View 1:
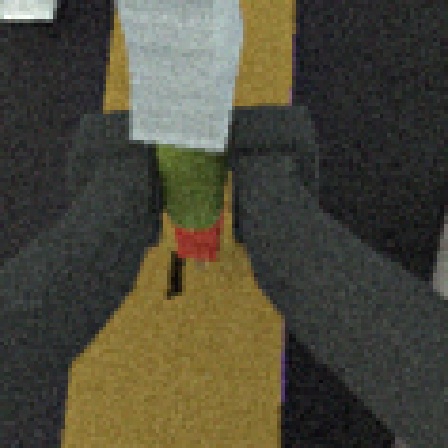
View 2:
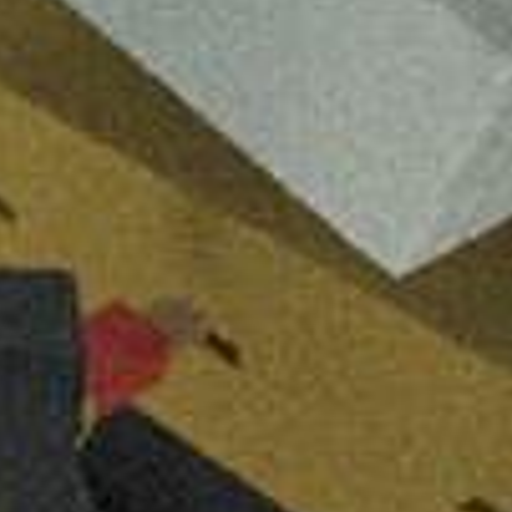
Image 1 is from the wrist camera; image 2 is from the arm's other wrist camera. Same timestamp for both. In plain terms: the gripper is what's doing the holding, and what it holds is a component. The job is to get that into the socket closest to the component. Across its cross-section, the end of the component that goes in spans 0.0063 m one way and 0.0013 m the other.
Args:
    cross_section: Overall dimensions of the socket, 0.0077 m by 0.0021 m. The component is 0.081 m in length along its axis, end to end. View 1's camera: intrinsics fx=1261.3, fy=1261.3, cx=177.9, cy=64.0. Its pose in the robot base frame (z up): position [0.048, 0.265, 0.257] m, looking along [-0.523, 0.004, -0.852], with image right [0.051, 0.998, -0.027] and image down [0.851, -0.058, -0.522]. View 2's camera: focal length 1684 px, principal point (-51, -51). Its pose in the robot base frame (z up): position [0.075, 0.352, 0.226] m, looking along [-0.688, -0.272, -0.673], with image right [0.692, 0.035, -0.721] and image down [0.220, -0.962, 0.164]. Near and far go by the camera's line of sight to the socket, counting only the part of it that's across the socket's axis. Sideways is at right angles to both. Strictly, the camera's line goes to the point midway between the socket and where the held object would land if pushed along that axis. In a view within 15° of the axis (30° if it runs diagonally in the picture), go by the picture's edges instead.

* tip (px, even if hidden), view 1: (203, 256)
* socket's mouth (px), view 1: (176, 273)
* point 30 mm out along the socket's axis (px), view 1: (169, 177)
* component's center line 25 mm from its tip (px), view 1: (197, 178)
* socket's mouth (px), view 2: (213, 343)
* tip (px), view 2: (193, 310)
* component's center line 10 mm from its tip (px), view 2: (133, 343)
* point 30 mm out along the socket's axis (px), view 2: (16, 446)
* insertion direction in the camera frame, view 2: [0.72, -0.16, 0.67]
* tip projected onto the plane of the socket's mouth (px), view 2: (204, 304)
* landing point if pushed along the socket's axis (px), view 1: (204, 261)
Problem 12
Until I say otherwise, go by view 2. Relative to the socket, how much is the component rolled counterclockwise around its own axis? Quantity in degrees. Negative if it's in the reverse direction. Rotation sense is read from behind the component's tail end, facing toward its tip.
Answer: -5
